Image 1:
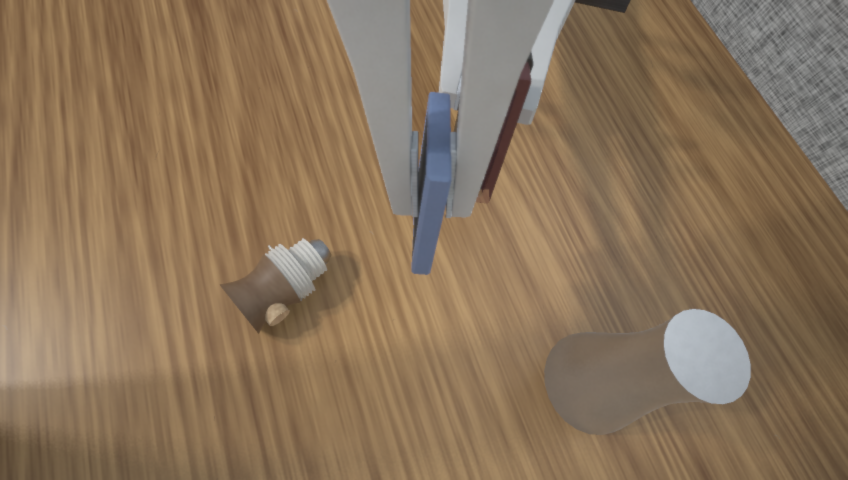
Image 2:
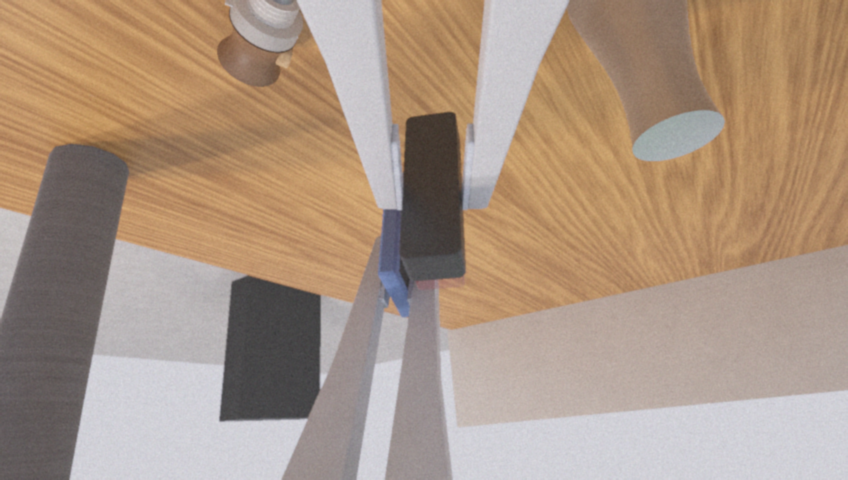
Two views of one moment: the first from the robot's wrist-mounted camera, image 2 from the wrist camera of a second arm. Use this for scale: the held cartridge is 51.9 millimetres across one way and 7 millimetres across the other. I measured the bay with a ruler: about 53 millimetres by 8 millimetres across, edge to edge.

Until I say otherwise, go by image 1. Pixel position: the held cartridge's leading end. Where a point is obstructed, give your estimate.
(430, 149)
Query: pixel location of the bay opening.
(485, 148)
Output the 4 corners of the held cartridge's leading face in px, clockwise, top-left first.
(432, 92), (447, 94), (429, 194), (417, 193)
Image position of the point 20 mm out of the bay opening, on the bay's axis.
(488, 189)
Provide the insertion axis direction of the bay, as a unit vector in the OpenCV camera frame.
[0.03, -0.81, 0.58]
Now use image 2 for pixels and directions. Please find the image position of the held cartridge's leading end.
(390, 217)
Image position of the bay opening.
(440, 218)
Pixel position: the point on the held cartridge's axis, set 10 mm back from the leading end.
(396, 231)
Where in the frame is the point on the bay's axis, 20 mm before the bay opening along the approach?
(447, 246)
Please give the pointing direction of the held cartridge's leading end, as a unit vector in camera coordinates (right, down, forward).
[-0.19, -0.55, -0.81]
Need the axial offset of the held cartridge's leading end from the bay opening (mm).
0.2
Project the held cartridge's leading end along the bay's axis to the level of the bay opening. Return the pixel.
(390, 216)
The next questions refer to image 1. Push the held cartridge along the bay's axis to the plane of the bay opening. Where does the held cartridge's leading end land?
(430, 149)
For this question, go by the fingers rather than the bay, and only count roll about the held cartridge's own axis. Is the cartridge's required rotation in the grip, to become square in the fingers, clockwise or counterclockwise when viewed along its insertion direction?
Counterclockwise
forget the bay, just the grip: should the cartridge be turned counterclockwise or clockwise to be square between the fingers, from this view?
counterclockwise
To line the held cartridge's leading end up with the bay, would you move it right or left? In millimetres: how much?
20.4 mm right
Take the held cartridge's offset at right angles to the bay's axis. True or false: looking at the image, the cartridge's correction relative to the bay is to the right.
True
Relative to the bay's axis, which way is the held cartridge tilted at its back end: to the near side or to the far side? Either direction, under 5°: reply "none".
none
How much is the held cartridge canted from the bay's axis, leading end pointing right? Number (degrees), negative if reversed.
-1
